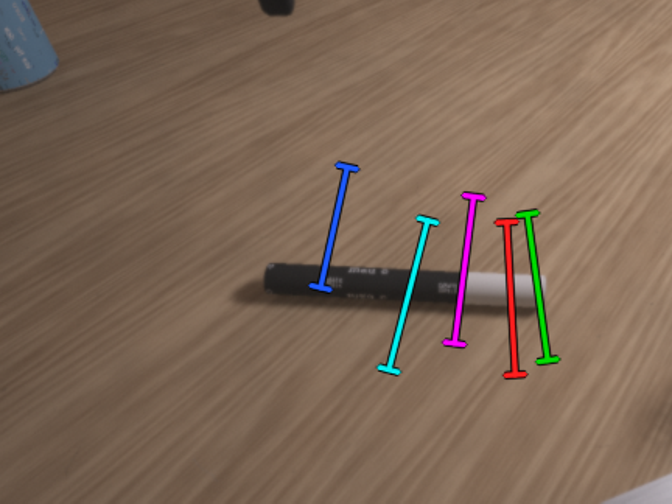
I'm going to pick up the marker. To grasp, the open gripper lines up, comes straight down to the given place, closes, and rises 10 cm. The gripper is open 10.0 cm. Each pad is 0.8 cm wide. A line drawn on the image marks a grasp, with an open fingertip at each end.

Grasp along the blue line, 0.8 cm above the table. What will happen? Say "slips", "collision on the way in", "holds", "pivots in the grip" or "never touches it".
collision on the way in
